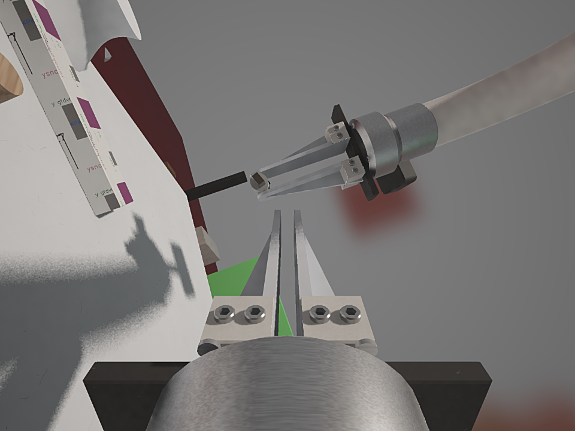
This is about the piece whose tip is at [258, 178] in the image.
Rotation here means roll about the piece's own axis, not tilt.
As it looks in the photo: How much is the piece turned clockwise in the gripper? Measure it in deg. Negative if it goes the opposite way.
-19
